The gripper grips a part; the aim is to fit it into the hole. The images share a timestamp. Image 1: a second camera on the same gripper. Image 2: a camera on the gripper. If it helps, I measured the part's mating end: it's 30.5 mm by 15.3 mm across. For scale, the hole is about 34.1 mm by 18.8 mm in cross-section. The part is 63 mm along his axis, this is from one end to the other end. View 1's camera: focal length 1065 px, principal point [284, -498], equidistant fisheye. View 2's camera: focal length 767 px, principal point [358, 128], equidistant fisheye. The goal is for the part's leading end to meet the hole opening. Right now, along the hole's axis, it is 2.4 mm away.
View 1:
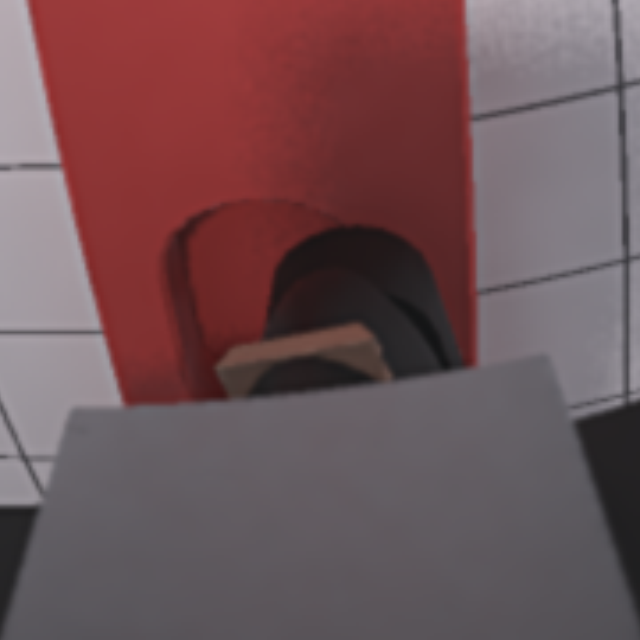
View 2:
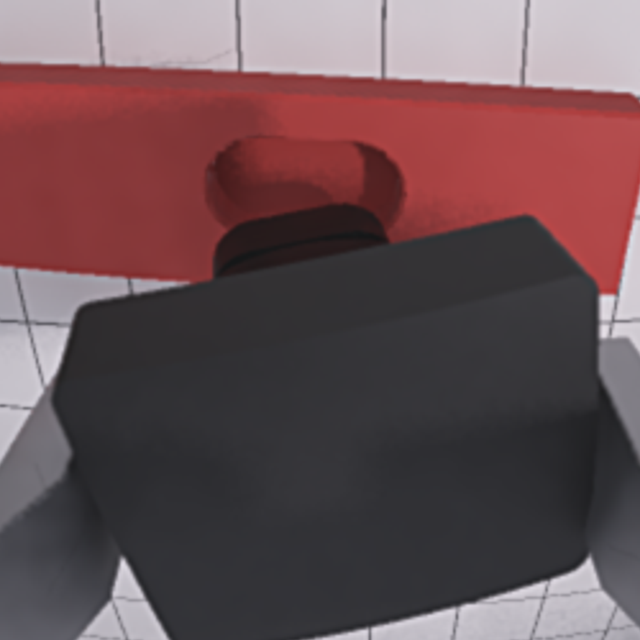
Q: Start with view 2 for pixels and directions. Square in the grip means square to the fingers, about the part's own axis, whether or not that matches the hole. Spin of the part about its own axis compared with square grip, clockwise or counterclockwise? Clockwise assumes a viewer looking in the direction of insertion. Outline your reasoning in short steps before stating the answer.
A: Across its tip, its midline runs from [219, 264] to [378, 232]
Square in the fingers, that would run from [217, 254] to [378, 241]
So it's rolled about 7° counterclockwise
Answer: counterclockwise
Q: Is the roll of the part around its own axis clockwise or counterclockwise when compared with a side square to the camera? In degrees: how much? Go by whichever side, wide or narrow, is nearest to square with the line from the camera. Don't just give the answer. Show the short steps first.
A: Across its tip, its midline runs from [219, 264] to [378, 232]
Square to the camera, that would run from [219, 265] to [377, 230]
So it's rolled about 1° clockwise
Answer: clockwise, 1°
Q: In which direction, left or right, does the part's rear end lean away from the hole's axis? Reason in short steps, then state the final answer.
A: Tip at [298, 248]
50 mm back along its center line: [342, 432]
If it were straight, that would be at [281, 448]
The difference has a component of 59.1 px right
At about 8.37 px/mm, that's 59.1 / 8.37 = 7.1 mm
Its rear end leans asin(7.1 / 50) = 8° that way, so its tip points left
Answer: right
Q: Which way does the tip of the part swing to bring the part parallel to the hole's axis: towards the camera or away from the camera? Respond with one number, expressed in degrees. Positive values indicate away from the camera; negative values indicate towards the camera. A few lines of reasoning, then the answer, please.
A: Tip at [298, 248]
50 mm back along its center line: [342, 432]
If it were straight, that would be at [281, 448]
The difference has a component of 17.6 px towards the camera
At about 5.91 px/mm, that's 17.6 / 5.91 = 3.0 mm
Its rear end leans asin(3.0 / 50) = 3° that way, so its tip points away from the camera
Answer: -3
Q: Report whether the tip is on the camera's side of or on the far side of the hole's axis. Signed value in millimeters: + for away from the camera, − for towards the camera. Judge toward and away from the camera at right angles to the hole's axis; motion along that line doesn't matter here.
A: +10.0
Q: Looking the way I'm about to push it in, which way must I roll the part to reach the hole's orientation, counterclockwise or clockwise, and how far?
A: Clockwise, 11°.
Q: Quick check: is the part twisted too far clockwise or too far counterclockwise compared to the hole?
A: counterclockwise
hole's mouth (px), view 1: [271, 327]
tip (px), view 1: [374, 338]
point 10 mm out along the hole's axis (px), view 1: [270, 395]
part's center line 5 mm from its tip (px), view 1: [374, 367]
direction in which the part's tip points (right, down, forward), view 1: [0.07, 0.14, 0.99]
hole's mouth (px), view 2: [304, 191]
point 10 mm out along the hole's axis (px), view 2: [301, 218]
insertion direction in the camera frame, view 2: [-0.02, -0.35, 0.94]
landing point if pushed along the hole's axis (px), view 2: [299, 242]
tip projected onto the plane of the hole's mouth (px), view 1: [372, 323]
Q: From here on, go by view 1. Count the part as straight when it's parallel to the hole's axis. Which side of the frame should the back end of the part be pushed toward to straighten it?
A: Right
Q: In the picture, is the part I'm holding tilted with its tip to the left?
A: No
